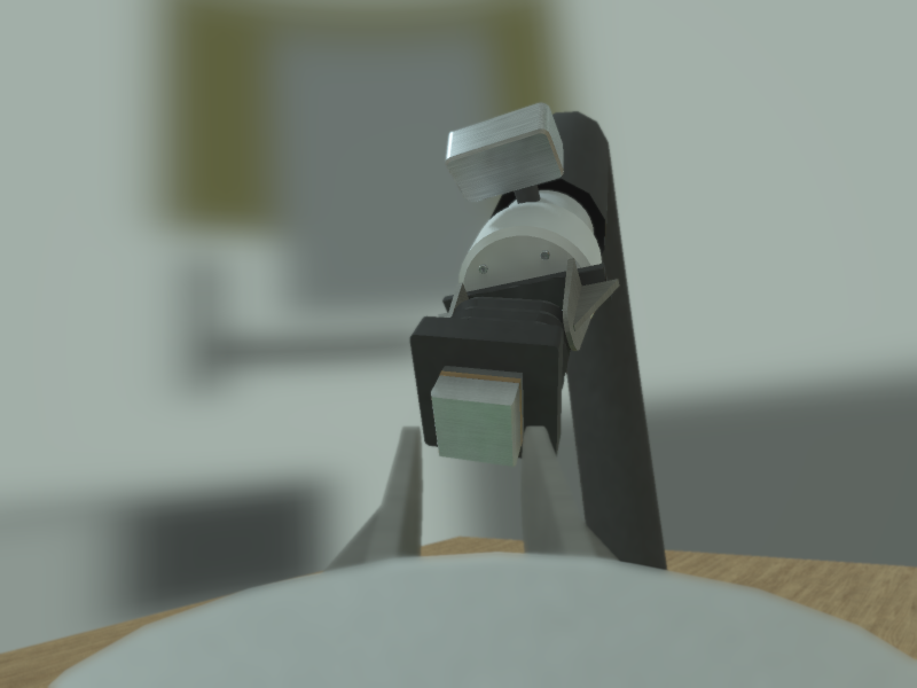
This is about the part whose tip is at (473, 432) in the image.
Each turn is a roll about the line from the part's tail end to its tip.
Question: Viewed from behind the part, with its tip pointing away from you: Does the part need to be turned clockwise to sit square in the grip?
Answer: yes
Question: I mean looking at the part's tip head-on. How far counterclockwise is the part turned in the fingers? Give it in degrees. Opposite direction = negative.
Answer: -16
